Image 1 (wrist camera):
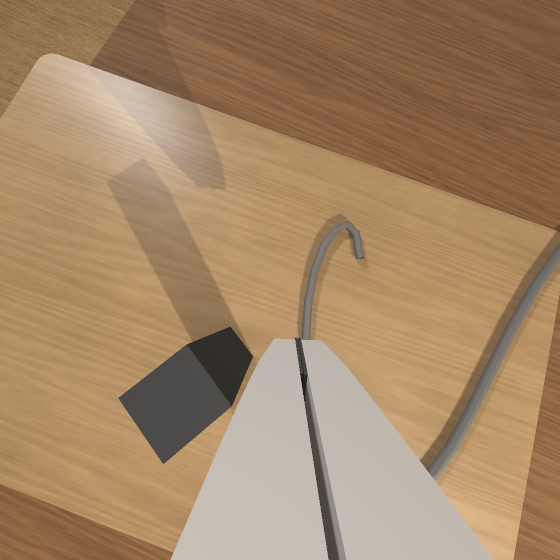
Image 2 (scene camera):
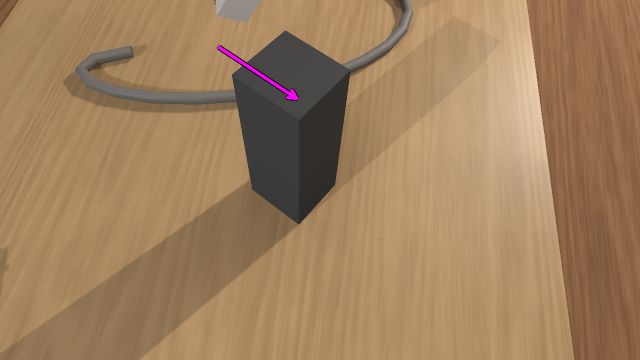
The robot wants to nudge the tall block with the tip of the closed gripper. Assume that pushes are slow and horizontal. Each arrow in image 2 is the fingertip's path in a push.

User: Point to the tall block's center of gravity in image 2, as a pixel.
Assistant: (293, 139)

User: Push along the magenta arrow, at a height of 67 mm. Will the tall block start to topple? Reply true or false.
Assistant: true
